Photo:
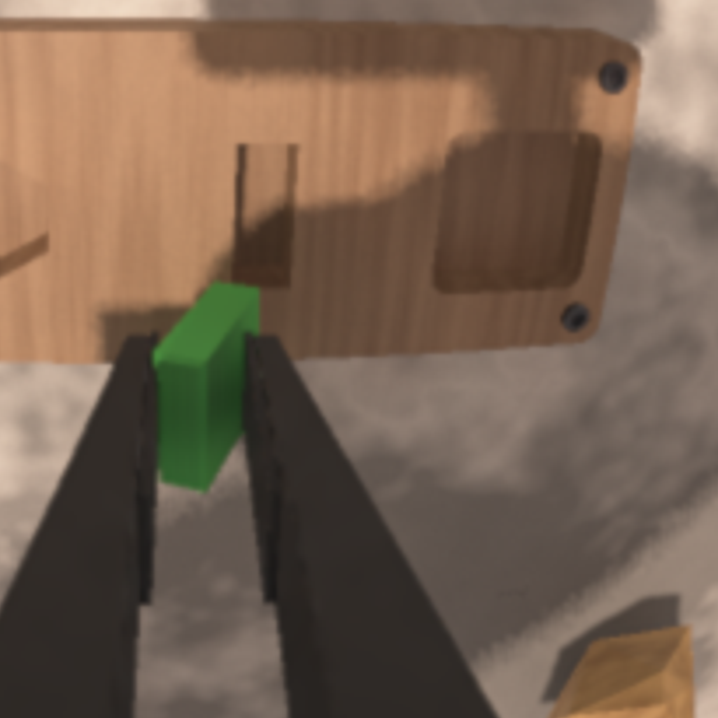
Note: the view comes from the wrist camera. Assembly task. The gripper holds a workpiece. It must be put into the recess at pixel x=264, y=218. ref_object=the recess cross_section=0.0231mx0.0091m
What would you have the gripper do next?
Swing the workpiece's tail end 23° right and 8° away from the camera, pivoting on its leading end. Turn it 2° clockwise, as seen from its tail end. Shift the workpiece 9.2 mm right and 17.8 mm toward the camera. Then guide it straight in.
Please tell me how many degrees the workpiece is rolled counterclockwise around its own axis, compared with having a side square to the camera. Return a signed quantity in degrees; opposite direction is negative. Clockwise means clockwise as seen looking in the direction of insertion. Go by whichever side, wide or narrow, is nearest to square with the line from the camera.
+30
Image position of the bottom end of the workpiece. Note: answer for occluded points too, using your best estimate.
(237, 345)
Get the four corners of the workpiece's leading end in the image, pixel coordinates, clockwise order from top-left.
(220, 285), (255, 290), (253, 403), (219, 397)
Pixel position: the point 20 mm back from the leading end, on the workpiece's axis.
(190, 412)
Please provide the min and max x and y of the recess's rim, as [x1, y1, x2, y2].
[230, 143, 299, 290]
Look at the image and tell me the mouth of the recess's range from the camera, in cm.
13.9 cm
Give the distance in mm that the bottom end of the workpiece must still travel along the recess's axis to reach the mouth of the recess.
2.6 mm
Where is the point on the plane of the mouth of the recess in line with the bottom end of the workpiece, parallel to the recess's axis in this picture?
(235, 337)
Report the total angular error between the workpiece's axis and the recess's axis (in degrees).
25°
